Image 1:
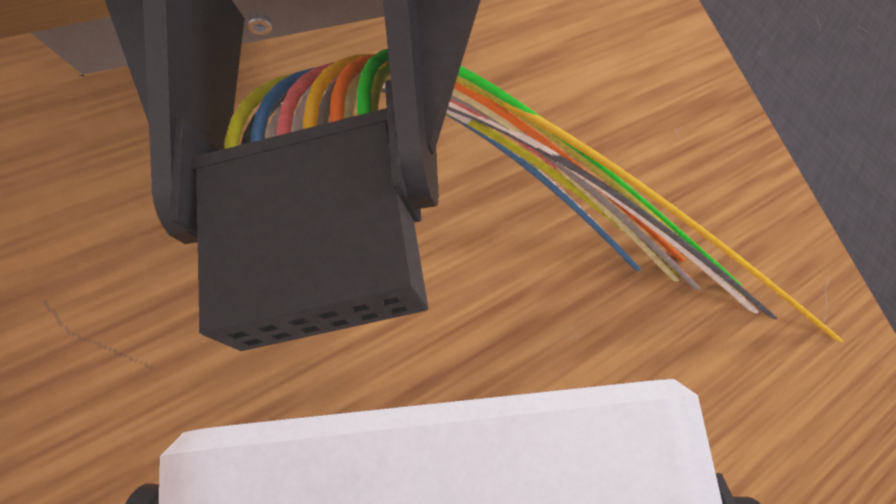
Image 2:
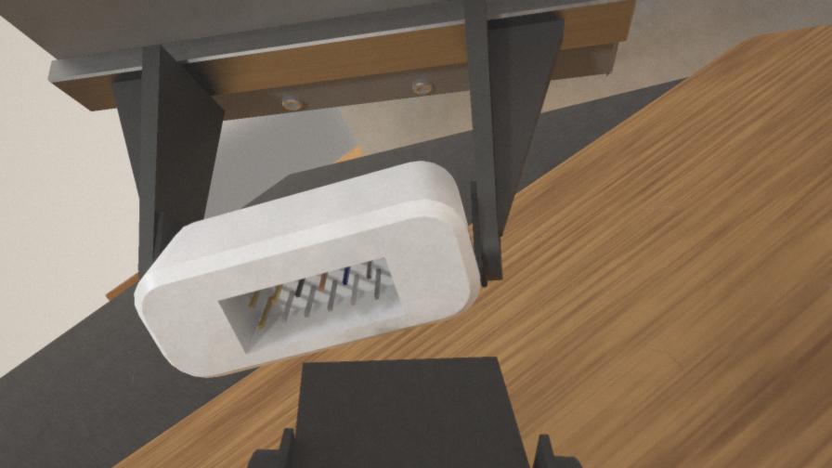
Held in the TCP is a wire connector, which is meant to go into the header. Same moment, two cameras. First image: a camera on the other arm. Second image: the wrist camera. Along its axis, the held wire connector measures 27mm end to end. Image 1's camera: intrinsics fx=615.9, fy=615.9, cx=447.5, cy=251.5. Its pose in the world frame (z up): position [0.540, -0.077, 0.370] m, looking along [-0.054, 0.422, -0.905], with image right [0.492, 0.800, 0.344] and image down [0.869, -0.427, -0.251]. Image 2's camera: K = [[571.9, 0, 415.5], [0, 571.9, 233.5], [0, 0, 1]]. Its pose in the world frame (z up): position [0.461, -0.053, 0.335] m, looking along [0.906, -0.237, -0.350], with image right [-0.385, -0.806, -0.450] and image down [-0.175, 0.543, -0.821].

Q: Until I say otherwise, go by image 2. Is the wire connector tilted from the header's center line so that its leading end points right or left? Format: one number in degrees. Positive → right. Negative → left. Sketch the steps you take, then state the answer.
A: Leading end at [400, 384]
10 mm back along its center line: [405, 439]
If it were straight, that would be at [399, 435]
The difference has a component of 6.1 px right
At about 7.37 px/mm, that's 6.1 / 7.37 = 0.8 mm
Its back end leans asin(0.8 / 10) = 5° that way, so its leading end points left
=> -5
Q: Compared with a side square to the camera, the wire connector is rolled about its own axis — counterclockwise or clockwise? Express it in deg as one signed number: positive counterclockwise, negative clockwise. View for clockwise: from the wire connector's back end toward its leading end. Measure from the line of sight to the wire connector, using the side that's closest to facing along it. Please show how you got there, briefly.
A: Across its leading end, its midline runs from [305, 388] to [492, 381]
Square to the camera, that would run from [306, 394] to [492, 375]
So it's rolled about 5° clockwise
=> -5
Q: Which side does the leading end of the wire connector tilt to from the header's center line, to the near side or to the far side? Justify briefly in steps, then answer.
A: Leading end at [400, 384]
10 mm back along its center line: [405, 439]
If it were straight, that would be at [399, 435]
The difference has a component of 4.1 px to the far side
At about 5.48 px/mm, that's 4.1 / 5.48 = 0.7 mm
Its back end leans asin(0.7 / 10) = 4° that way, so its leading end points to the near side
=> near side
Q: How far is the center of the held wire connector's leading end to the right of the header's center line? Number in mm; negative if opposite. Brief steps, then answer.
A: Leading end at [400, 384], header at [312, 307]
Gap along the axis ≈ 13.3 mm
Pushed straight in, it lands at [400, 331]
Its miss has a component of 90.3 px right
Scale that way ≈ 5.94 px/mm
Offset = 90.3 / 5.94 = 15.2 mm
=> 15.2
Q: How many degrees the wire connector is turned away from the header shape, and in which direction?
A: 18° clockwise
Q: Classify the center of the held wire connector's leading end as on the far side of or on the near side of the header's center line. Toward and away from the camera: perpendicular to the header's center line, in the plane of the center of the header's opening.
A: far side
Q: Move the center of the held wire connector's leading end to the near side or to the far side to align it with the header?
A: near side
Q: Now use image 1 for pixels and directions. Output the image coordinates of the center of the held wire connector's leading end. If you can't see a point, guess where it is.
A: [319, 322]
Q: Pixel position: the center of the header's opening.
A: [431, 410]
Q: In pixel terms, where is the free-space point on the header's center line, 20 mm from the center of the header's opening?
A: [415, 249]
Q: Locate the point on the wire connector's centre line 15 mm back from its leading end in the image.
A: [309, 222]
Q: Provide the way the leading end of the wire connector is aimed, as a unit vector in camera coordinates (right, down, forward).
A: [0.17, 0.91, -0.38]
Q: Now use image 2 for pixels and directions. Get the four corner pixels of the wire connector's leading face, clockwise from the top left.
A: [302, 361], [496, 354], [488, 406], [307, 413]
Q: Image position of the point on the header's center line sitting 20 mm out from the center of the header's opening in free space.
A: [291, 391]
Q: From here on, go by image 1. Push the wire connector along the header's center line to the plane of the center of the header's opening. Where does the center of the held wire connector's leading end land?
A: [324, 425]
